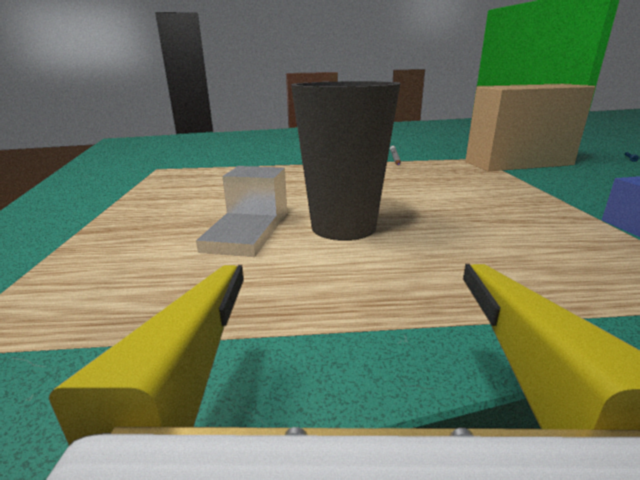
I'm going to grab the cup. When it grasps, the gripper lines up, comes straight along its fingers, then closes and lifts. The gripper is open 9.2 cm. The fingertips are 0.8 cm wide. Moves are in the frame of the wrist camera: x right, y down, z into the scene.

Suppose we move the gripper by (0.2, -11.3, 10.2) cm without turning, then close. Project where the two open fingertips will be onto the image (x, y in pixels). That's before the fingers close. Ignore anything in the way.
(276, 96) and (410, 94)

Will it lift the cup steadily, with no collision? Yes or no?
Yes

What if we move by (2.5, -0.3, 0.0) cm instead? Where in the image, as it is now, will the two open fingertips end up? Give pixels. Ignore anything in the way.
(302, 263) and (523, 262)

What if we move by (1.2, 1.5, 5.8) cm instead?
(284, 289) and (446, 289)

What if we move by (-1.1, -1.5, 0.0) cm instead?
(216, 236) and (436, 235)
